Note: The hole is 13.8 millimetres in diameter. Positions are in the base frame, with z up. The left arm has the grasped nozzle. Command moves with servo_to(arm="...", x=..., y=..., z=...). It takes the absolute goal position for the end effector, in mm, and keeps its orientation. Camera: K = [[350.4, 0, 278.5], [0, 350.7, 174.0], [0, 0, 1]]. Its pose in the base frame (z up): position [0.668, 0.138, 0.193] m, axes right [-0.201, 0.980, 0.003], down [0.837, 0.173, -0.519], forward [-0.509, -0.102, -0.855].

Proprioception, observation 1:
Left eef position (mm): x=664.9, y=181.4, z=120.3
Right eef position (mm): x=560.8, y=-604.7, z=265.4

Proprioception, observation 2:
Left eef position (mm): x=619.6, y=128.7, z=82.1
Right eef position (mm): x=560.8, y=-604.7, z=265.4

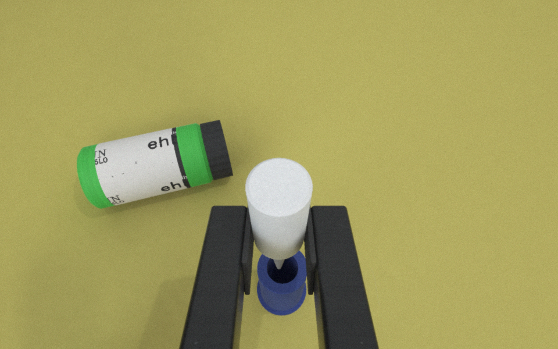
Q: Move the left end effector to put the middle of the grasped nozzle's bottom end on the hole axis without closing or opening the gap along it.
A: servo_to(arm="left", x=619.6, y=130.3, z=82.1)
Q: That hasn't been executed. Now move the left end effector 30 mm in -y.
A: servo_to(arm="left", x=619.6, y=98.7, z=82.1)
